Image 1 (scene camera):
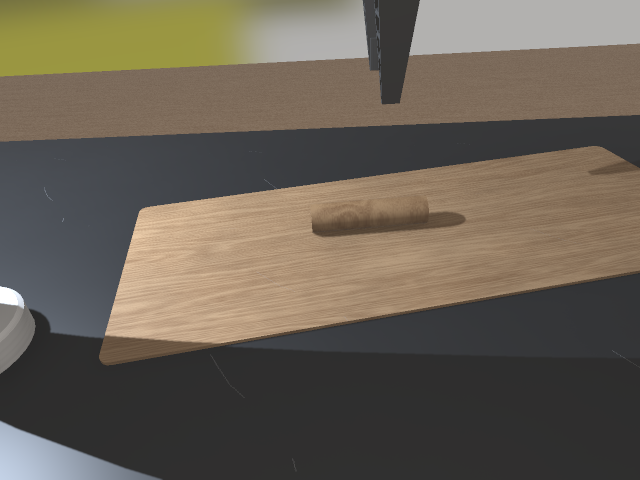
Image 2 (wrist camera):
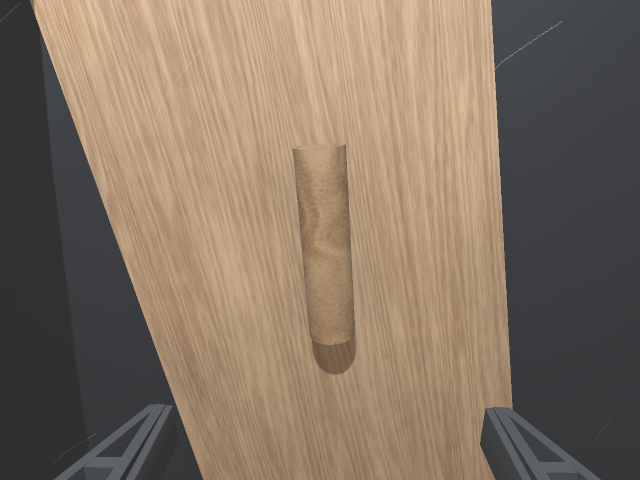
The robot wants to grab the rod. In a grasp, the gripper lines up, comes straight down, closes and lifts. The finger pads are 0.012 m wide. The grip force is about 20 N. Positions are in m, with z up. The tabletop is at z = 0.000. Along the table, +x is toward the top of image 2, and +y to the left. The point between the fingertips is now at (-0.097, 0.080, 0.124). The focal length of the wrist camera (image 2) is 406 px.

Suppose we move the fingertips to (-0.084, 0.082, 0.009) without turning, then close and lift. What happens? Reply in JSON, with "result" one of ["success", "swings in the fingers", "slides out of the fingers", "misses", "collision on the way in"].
{"result": "success"}

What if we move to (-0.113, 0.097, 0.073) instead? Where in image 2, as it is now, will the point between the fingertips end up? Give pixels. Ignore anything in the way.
(282, 360)

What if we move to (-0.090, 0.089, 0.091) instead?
(300, 333)
